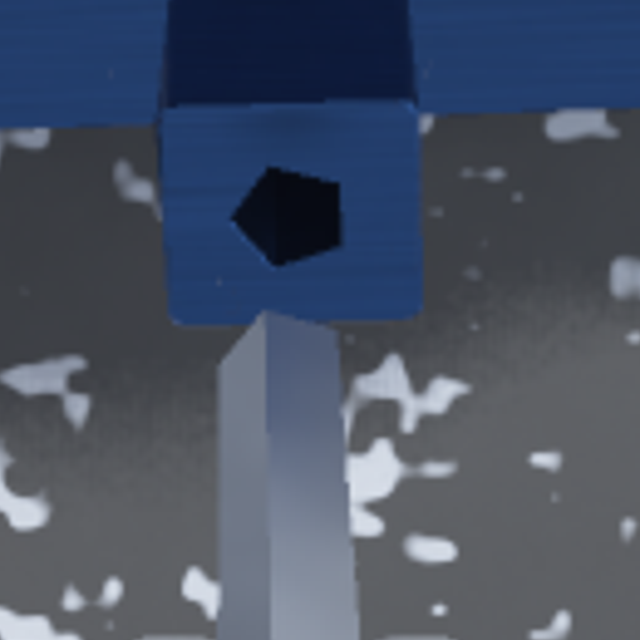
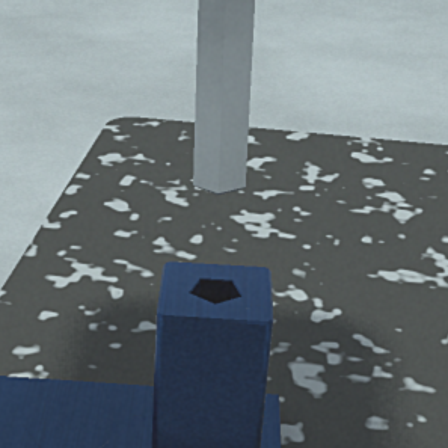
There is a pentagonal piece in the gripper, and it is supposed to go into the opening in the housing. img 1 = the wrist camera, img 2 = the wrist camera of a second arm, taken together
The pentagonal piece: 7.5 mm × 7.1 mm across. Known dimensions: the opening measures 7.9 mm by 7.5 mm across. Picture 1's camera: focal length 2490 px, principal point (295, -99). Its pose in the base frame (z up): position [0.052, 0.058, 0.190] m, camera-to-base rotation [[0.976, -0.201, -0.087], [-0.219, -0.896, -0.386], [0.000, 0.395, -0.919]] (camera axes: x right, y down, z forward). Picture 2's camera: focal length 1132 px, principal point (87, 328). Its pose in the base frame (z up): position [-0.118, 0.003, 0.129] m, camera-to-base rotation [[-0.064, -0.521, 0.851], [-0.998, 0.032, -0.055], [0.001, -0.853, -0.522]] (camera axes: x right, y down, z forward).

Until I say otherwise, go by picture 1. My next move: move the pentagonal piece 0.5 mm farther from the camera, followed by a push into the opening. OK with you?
Not yet. Turn the pentagonal piece 2.1° counterclockwise, as seen from its rear end. Then make that move, and slide it straight in.

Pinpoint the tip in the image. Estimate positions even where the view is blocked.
(284, 358)

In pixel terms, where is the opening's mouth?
(291, 218)

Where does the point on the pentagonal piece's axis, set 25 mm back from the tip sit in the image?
(293, 618)

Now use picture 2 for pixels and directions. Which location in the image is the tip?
(219, 186)

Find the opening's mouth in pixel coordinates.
(216, 290)

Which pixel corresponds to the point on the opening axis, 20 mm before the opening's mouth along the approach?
(224, 169)

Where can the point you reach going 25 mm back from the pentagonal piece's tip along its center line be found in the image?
(226, 13)

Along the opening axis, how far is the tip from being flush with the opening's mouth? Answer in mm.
17.6 mm

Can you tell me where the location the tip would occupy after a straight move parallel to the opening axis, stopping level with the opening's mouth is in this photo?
(212, 291)

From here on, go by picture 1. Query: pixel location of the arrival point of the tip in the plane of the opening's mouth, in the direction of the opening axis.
(285, 212)
